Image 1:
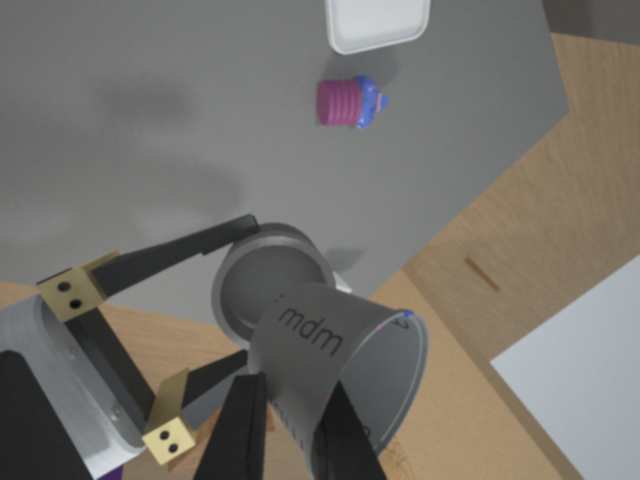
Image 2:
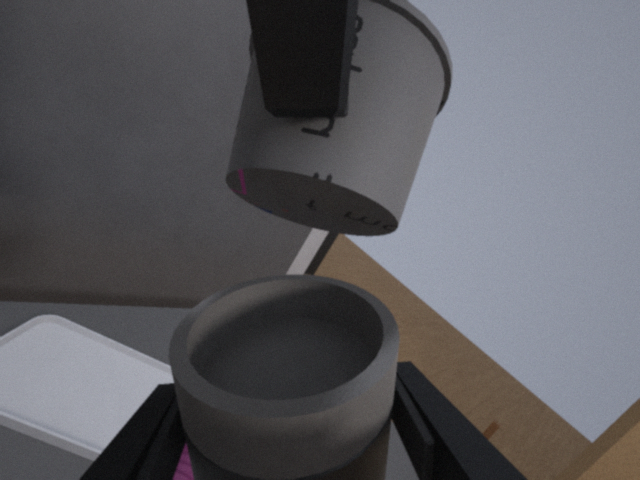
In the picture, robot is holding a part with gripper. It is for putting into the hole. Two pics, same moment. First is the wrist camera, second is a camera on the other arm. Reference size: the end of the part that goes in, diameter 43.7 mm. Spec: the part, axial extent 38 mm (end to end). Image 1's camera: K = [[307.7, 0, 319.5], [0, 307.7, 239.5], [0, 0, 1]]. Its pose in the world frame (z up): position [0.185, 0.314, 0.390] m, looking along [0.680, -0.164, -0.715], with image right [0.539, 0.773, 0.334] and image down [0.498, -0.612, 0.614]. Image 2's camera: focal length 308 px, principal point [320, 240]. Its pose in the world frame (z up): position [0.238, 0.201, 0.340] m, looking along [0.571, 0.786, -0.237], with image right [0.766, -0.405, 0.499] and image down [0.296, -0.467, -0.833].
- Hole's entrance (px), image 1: [276, 297]
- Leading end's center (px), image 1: [299, 336]
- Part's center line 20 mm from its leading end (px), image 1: [336, 364]
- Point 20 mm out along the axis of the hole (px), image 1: [277, 316]
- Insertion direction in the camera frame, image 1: [-0.17, -0.19, 0.97]
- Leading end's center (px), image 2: [311, 209]
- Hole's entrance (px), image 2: [288, 322]
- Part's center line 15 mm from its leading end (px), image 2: [326, 155]
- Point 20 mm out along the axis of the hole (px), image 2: [284, 253]
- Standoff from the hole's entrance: 29.5 mm
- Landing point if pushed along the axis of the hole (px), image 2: [312, 309]
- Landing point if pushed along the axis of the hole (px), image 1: [292, 305]

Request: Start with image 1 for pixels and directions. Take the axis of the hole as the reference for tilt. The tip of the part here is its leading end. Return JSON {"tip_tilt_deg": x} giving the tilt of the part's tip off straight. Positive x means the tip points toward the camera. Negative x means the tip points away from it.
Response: {"tip_tilt_deg": 11.9}

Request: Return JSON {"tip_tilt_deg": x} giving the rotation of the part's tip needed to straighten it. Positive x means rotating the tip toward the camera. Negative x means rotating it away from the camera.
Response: {"tip_tilt_deg": -11.9}

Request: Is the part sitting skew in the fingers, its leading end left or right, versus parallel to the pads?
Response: Left

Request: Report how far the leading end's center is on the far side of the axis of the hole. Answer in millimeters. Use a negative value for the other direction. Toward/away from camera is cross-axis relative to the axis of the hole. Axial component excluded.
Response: 5.4

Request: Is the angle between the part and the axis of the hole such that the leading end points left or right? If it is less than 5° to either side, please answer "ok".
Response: Left
